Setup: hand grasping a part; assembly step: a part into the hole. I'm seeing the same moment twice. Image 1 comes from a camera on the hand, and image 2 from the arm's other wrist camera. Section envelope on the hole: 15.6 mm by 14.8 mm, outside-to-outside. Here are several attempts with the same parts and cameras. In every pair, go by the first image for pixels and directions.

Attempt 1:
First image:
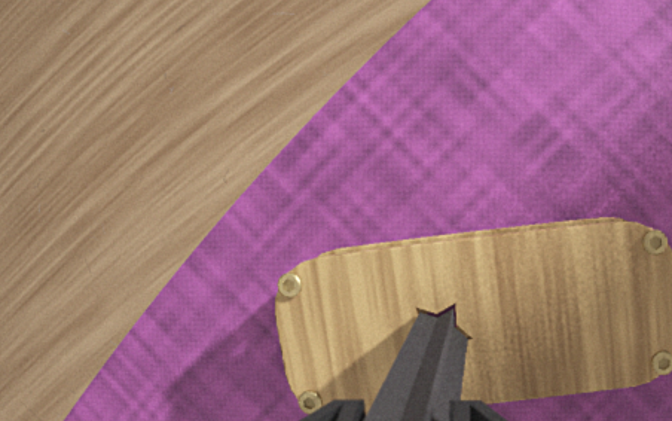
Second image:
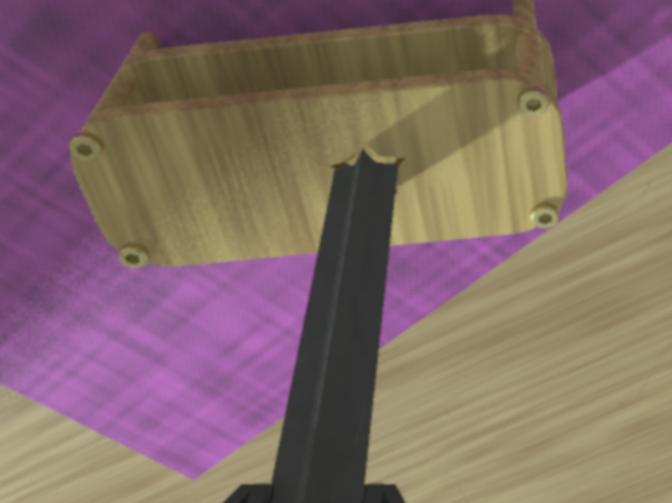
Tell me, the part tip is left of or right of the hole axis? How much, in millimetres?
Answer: 0.2 mm right
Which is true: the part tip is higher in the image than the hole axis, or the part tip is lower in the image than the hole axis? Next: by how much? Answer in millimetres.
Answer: 0.1 mm lower
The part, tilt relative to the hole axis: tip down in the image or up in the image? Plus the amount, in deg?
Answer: 0°
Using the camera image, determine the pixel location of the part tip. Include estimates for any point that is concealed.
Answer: (439, 332)
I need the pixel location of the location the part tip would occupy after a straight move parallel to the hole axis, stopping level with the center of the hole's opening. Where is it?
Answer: (439, 332)

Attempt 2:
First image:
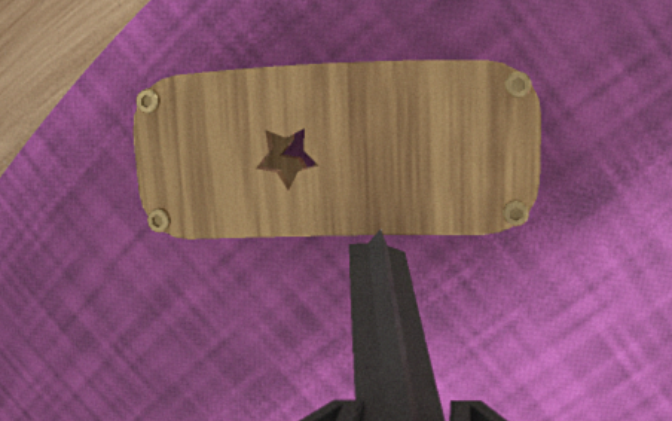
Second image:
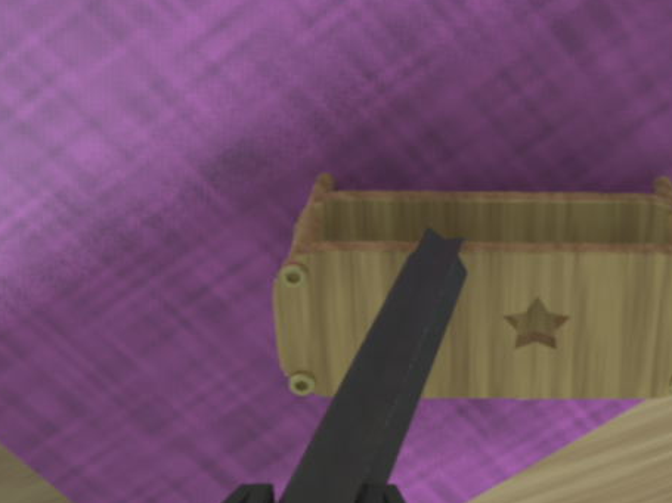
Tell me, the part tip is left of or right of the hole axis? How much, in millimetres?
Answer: 20.9 mm right
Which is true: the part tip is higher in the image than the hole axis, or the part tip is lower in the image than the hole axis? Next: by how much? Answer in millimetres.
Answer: 22.9 mm lower
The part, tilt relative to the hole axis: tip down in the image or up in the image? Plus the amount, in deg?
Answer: 6° up
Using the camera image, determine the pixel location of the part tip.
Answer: (375, 255)
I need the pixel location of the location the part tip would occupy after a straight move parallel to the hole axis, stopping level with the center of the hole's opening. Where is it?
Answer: (378, 249)

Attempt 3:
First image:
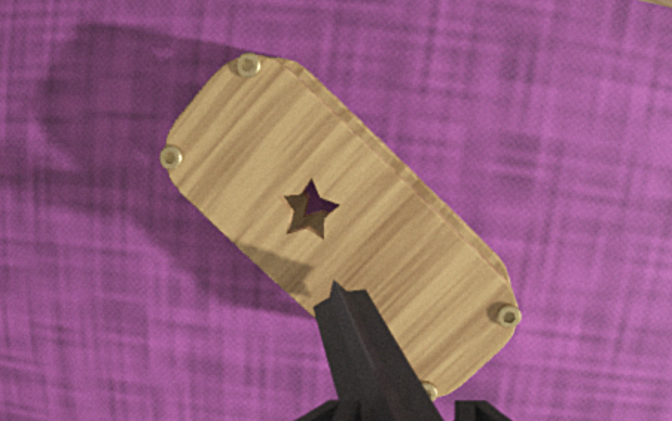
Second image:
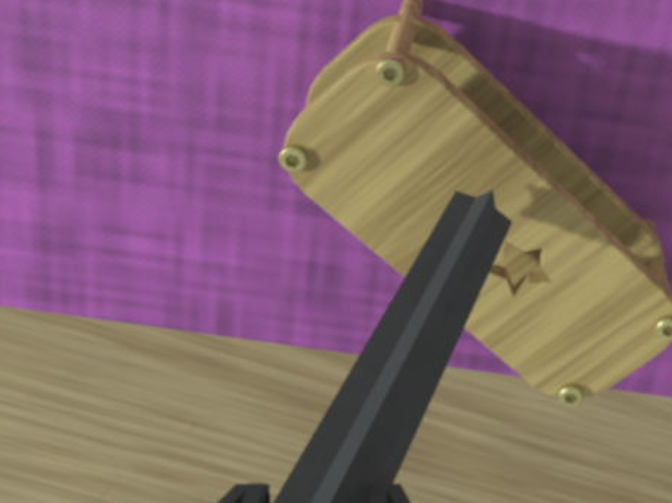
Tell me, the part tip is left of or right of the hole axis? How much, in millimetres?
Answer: 8.4 mm right
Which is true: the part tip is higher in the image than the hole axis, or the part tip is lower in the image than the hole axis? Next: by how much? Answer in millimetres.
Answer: 21.0 mm lower
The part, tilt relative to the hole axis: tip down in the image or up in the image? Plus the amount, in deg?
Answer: 2° down
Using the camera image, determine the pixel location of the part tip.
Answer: (341, 305)
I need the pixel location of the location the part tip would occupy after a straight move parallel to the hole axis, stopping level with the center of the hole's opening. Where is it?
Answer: (347, 293)

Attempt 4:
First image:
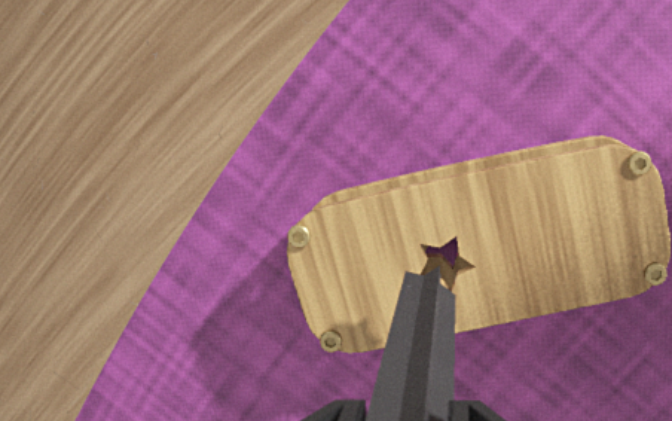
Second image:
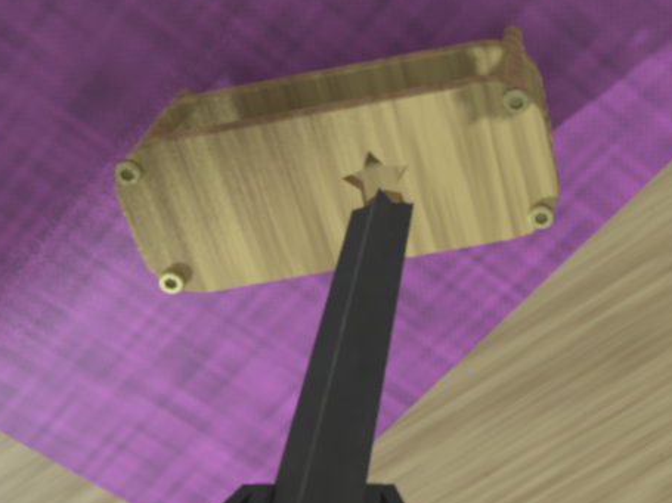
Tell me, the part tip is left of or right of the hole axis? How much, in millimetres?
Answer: 3.3 mm left
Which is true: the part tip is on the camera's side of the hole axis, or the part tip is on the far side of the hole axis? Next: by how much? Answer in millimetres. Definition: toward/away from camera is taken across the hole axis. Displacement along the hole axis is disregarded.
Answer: 2.2 mm to the far side
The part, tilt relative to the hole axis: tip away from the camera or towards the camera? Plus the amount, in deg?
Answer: 1° away
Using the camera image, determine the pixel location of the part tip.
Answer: (426, 290)
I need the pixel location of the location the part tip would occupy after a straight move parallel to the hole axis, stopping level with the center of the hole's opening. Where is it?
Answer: (430, 270)

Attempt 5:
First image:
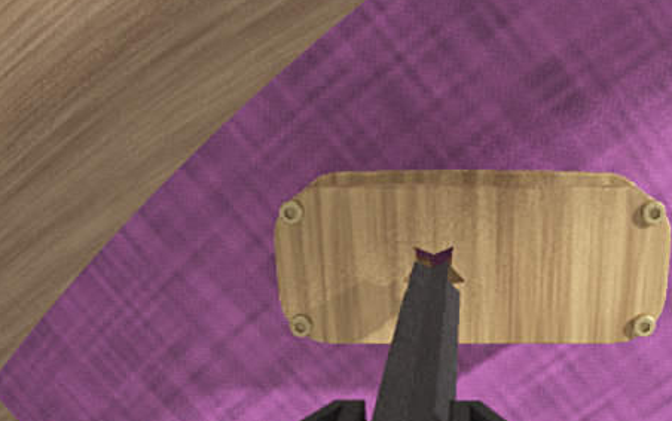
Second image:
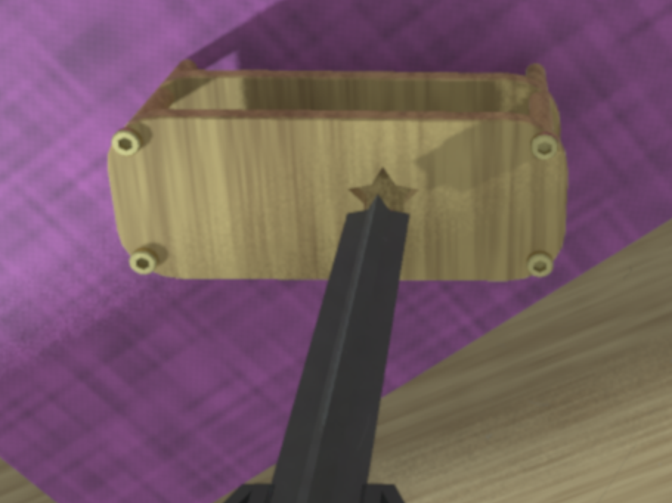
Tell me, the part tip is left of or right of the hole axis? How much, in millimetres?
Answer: 0.0 mm
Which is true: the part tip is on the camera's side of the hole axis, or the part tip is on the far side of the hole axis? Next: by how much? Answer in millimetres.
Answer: 0.0 mm
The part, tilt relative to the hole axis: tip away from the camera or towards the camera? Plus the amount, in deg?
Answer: 0°
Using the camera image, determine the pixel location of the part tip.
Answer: (432, 282)
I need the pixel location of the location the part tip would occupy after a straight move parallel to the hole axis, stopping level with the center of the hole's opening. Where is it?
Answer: (434, 272)
